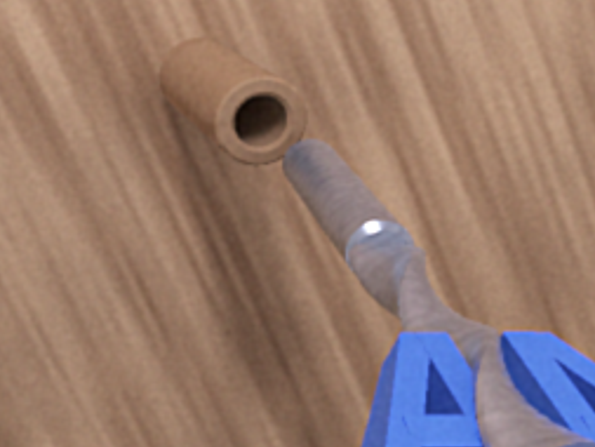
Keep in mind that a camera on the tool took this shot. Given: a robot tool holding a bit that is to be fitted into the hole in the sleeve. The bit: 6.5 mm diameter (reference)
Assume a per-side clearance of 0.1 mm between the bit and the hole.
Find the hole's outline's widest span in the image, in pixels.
56 px

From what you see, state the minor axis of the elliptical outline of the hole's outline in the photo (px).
50 px

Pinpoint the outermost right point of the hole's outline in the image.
(288, 122)

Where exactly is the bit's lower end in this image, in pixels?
(308, 162)

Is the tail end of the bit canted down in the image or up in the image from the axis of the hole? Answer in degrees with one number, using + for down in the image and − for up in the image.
1

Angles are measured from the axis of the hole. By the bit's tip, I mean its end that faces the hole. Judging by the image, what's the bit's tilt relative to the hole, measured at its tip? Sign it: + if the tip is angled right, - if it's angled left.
8°

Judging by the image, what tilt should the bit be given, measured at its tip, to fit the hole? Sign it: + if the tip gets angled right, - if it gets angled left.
-8°

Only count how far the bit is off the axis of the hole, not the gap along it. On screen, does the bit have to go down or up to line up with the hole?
Up

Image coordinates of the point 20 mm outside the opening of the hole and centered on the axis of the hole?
(327, 169)

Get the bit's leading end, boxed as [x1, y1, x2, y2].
[286, 142, 329, 182]

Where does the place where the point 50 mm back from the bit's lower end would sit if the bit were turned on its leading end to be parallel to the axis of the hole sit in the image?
(558, 347)

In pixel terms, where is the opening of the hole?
(262, 122)

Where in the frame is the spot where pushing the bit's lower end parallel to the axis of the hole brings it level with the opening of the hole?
(302, 158)

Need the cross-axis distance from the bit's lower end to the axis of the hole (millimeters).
7.3 mm
